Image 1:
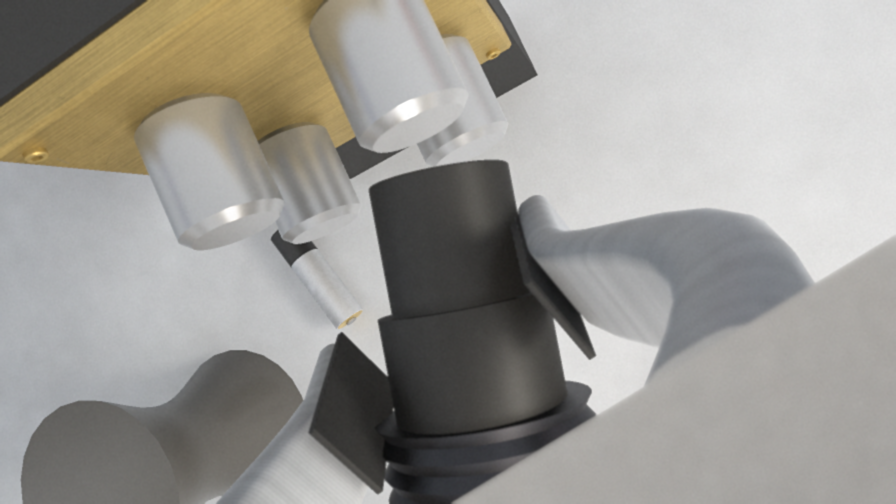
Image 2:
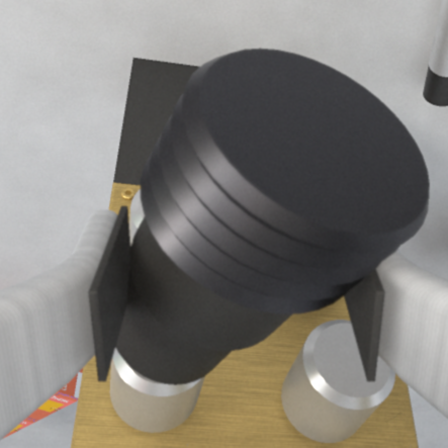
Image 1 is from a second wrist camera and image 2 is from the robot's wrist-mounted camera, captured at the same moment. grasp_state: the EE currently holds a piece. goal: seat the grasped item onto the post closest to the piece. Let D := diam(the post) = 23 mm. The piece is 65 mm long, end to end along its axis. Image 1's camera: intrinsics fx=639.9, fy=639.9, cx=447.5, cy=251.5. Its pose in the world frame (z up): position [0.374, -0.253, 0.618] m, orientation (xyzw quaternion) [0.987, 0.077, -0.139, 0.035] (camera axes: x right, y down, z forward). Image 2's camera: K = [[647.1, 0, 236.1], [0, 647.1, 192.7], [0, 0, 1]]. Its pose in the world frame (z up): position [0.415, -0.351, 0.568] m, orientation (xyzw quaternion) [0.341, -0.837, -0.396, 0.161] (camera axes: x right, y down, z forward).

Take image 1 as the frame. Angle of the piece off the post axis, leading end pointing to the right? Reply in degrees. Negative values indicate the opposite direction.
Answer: 14
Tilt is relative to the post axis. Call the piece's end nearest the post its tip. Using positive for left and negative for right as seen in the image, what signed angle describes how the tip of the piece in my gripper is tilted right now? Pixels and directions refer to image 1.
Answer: -14°
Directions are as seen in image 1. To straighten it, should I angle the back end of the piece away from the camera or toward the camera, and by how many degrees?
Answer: Toward the camera, 3 degrees
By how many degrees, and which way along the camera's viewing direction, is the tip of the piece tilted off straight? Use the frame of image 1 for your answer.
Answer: 3° toward the camera
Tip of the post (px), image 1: (418, 129)
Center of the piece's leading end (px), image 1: (438, 176)
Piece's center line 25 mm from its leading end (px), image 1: (462, 305)
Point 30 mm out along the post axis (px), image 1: (485, 271)
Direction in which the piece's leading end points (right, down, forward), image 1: [-0.19, -0.98, 0.02]
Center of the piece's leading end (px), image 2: (168, 324)
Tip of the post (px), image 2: (163, 344)
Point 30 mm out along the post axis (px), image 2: (176, 275)
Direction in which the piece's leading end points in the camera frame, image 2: [-0.41, 0.57, 0.71]
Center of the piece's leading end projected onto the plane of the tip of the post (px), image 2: (164, 345)
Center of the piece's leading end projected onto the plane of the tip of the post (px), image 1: (416, 129)
